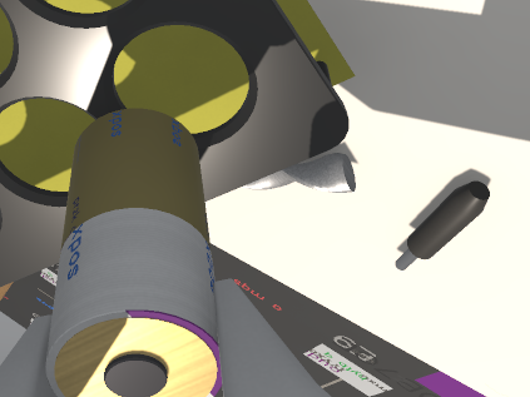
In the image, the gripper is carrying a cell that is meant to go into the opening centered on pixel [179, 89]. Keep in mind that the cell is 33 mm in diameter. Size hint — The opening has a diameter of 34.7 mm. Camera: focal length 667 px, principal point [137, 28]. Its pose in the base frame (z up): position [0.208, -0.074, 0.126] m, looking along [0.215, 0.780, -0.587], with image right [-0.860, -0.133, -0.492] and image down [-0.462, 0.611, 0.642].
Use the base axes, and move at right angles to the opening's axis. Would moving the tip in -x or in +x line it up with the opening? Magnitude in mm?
3.3 mm -x
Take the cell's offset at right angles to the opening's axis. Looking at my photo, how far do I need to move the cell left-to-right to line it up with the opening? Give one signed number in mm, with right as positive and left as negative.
+8.1 mm
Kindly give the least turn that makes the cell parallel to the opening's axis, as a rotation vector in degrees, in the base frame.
[-4, 6, 1]
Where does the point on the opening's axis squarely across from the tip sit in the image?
[178, 97]
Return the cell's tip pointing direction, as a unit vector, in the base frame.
[0.41, 0.40, -0.82]
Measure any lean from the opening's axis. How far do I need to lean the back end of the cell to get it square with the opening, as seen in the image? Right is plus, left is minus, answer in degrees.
-7.0°
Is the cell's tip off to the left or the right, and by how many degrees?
The left, 7.0°
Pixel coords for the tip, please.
[136, 159]
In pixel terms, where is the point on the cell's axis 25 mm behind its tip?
[136, 228]
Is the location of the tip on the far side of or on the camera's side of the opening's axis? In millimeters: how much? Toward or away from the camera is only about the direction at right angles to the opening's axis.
21.9 mm to the far side
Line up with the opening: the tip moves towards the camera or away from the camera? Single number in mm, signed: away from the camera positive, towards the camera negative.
-21.9
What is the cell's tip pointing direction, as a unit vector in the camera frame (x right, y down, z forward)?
[0.00, -0.47, 0.88]
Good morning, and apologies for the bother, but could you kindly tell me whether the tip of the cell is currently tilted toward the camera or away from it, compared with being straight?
Away
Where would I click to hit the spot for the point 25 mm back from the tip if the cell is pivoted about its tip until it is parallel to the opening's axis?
[122, 230]
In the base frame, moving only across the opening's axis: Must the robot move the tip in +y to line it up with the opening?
No
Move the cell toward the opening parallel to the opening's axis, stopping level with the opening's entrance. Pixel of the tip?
[137, 150]
